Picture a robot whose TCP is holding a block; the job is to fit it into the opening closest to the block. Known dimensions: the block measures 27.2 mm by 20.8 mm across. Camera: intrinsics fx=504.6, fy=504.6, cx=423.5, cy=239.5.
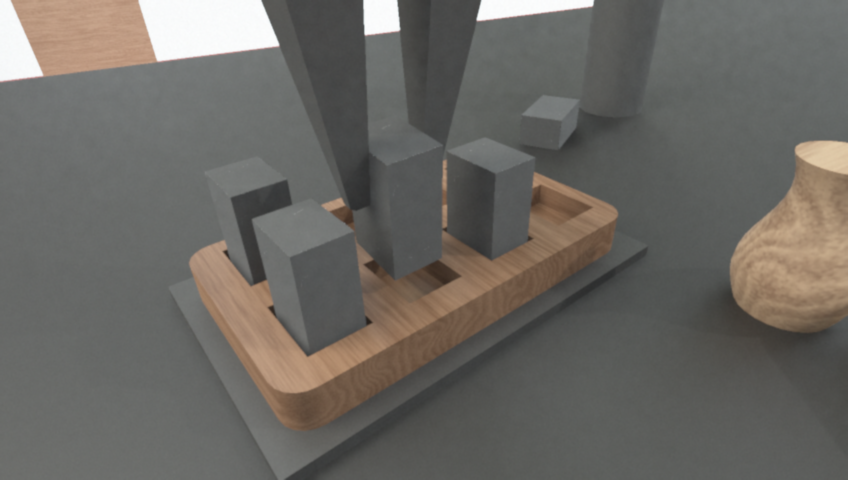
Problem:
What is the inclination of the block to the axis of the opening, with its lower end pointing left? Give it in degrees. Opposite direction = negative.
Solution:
1
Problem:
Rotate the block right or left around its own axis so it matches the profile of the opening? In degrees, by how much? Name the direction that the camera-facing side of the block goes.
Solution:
2° right
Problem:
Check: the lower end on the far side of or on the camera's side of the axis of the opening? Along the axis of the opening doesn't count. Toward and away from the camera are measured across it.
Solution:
far side
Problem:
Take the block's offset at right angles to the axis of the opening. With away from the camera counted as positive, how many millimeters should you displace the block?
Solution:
-3 mm
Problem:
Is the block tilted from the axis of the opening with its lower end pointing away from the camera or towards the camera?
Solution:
away
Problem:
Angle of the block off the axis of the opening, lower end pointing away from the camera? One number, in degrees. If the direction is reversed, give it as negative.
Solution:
6
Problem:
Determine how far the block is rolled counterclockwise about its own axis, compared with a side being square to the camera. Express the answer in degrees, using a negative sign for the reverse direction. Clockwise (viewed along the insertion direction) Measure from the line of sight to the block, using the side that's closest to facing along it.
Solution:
31
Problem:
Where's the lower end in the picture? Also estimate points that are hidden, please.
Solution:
(398, 250)
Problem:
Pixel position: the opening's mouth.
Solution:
(411, 270)
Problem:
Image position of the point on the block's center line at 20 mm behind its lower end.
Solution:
(395, 206)
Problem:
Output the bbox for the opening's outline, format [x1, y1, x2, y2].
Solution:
[362, 241, 462, 303]
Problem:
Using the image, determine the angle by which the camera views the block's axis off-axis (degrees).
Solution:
50
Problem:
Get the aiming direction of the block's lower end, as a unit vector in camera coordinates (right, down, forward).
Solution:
[0.02, 0.78, 0.62]
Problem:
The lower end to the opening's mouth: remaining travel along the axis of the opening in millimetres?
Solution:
8 mm
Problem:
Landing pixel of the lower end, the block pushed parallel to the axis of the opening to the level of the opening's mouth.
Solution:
(399, 266)
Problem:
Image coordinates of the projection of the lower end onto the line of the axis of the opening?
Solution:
(410, 253)
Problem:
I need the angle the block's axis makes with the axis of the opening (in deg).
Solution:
6
